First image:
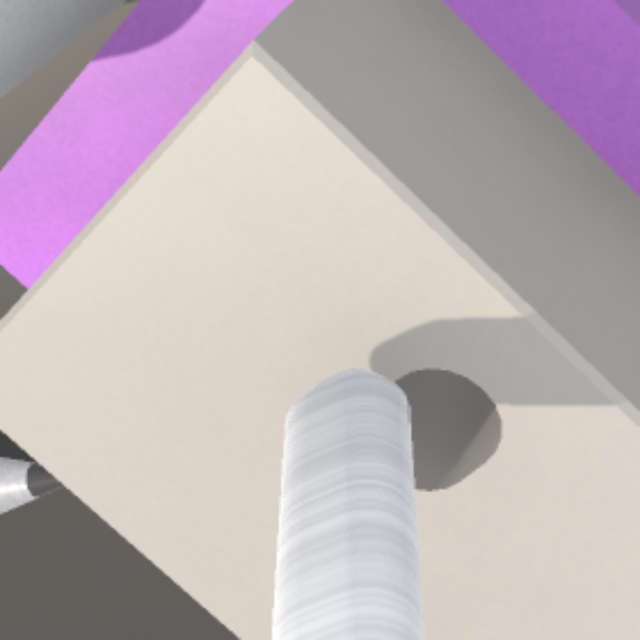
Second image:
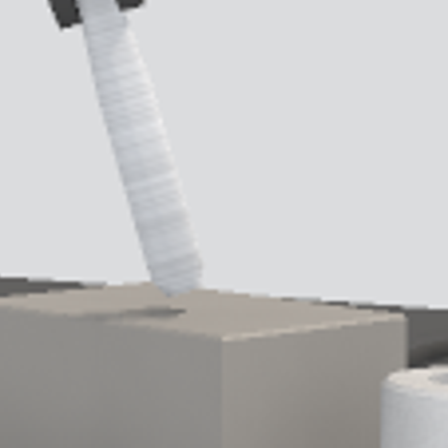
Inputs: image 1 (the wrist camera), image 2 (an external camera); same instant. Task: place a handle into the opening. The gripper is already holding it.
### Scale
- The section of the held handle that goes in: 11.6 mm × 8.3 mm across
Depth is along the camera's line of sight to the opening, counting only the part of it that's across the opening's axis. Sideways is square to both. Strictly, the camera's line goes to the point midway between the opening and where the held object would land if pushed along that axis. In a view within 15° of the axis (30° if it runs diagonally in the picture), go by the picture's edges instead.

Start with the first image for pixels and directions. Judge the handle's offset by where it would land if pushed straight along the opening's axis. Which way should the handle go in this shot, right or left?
It should go right.
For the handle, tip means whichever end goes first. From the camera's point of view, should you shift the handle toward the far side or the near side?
The far side
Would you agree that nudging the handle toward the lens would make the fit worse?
Yes
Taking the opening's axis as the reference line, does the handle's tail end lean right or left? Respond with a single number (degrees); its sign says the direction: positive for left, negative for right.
-16
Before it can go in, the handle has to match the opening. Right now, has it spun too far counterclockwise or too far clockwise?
clockwise
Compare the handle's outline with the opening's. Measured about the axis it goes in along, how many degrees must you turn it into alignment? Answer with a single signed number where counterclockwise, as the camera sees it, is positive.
+21 degrees
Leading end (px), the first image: (347, 394)
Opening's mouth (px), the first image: (429, 431)
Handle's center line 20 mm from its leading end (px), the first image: (347, 531)
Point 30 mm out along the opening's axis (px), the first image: (337, 635)
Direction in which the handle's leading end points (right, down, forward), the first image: [0.00, -0.54, 0.84]
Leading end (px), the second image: (182, 291)
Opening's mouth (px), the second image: (153, 312)
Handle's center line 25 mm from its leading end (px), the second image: (149, 176)
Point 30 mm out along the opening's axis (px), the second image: (154, 169)
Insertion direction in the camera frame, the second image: [-0.01, 0.99, 0.14]
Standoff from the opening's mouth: 5.1 mm
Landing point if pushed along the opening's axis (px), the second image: (182, 316)
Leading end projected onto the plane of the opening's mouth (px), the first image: (362, 366)
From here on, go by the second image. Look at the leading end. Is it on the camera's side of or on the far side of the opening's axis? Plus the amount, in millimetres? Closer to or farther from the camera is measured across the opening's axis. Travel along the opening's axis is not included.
6.7 mm to the camera's side
